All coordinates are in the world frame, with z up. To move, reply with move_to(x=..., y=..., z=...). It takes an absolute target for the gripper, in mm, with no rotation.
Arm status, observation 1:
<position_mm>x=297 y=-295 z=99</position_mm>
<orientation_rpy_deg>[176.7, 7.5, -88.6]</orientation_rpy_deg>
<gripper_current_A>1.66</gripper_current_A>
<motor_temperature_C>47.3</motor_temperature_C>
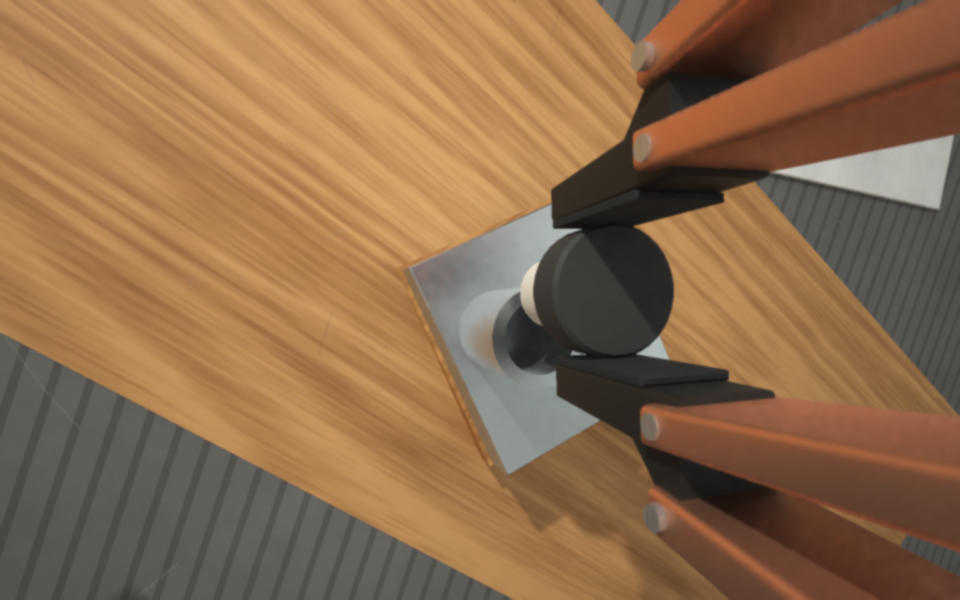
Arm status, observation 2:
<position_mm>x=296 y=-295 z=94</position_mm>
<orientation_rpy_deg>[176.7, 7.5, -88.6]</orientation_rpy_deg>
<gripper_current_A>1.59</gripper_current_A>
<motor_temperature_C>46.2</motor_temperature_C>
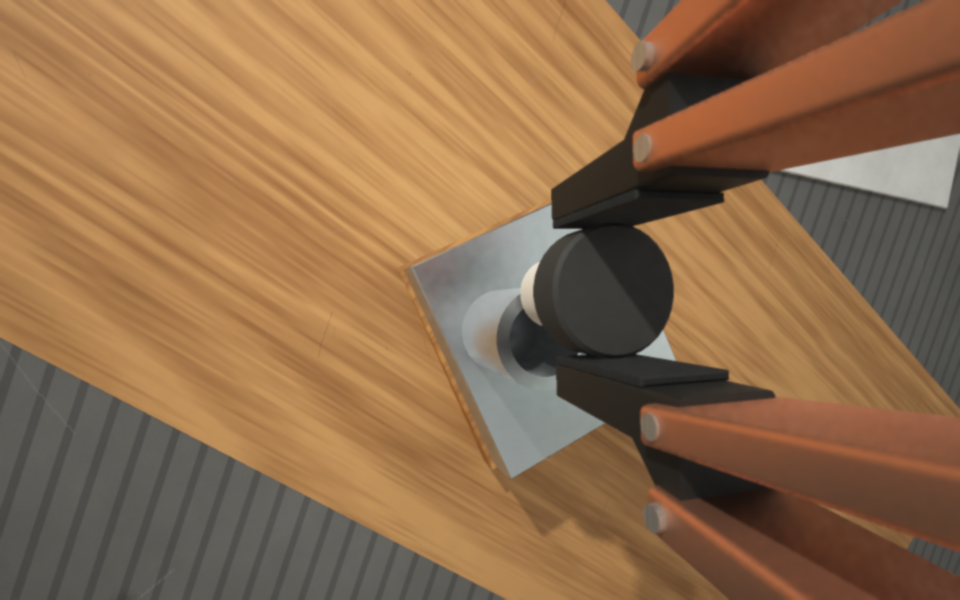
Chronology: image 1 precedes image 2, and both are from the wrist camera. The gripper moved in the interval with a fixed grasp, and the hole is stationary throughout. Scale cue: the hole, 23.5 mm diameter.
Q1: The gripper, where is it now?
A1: x=296 y=-295 z=94
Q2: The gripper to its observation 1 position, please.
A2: move_to(x=297, y=-295, z=99)
